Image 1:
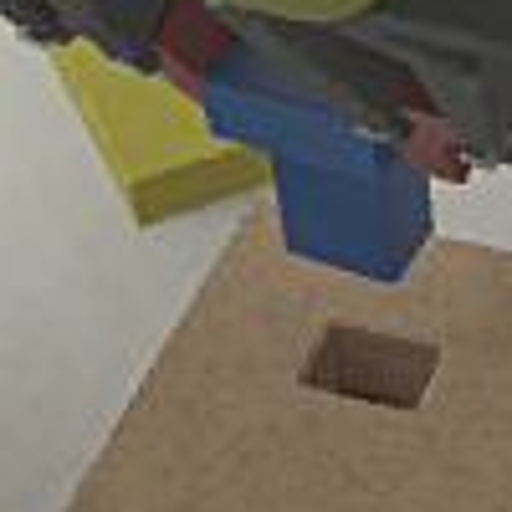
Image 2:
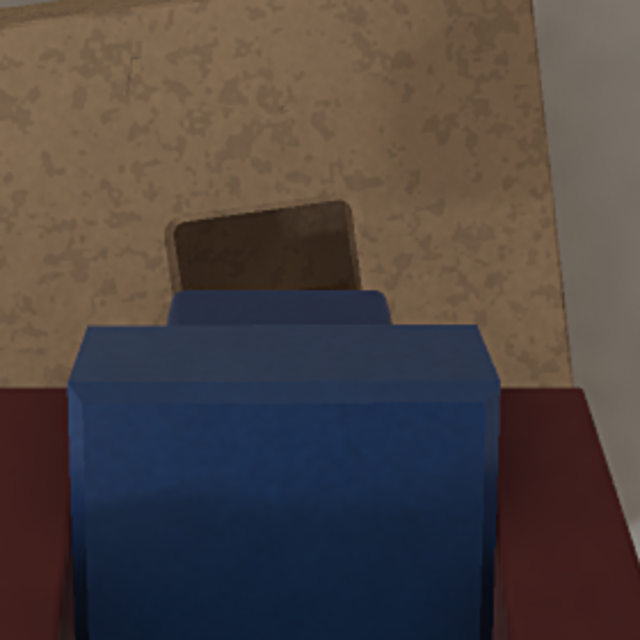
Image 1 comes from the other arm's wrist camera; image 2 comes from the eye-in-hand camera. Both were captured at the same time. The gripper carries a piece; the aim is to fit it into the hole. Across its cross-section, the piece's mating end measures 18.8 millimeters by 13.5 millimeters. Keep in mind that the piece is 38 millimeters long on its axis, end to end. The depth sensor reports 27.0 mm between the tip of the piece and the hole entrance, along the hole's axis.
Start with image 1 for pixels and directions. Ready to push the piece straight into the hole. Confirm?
Not yet. Twist the piece 8° anticlockwise, as seen from its tail end. Then guide it straight in.
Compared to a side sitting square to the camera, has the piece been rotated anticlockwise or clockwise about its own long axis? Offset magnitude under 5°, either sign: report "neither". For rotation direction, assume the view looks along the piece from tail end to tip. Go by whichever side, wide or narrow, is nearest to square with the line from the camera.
Clockwise
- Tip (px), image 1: (360, 238)
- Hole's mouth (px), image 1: (372, 362)
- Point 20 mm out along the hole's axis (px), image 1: (363, 271)
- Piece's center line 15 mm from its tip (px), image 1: (349, 162)
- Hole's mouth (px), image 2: (270, 275)
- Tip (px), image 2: (279, 364)
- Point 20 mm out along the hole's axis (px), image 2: (276, 338)
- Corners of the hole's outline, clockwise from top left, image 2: (171, 225), (351, 200), (367, 325), (190, 350)
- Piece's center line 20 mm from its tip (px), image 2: (281, 463)
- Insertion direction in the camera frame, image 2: [-0.04, -0.16, 0.99]
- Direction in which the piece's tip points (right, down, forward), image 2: [-0.01, -0.18, 0.98]
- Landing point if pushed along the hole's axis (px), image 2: (270, 276)
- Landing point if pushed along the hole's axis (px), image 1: (373, 362)
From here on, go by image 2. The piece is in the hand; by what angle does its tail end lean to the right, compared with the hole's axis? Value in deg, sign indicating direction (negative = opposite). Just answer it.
-1
